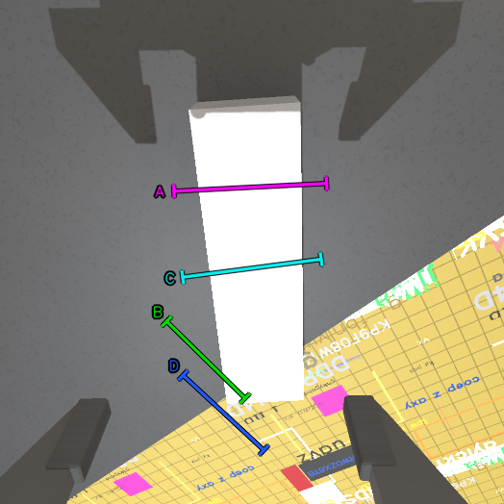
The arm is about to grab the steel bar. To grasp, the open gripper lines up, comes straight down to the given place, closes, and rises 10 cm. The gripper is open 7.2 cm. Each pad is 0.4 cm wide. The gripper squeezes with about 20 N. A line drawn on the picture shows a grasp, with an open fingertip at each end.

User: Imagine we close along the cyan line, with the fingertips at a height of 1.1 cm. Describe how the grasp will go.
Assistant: It's held firmly, and lifts cleanly.
